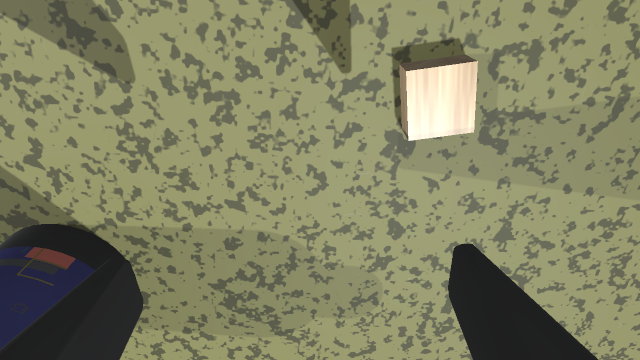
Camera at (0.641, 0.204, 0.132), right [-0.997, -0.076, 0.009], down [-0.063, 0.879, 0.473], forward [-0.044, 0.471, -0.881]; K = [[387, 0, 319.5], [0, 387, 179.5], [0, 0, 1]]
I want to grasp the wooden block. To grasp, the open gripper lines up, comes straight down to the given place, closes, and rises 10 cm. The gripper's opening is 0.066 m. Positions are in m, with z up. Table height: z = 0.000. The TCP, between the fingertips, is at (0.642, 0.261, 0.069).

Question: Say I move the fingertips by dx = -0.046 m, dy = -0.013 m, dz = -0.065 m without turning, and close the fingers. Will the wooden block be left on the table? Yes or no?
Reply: No

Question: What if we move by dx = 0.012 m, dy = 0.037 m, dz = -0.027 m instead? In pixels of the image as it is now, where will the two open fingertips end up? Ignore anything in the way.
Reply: (151, 307) and (359, 299)

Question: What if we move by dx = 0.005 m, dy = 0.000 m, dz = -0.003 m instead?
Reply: (117, 271) and (422, 258)

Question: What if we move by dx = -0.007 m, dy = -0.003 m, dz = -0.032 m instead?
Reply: (208, 196) and (444, 186)
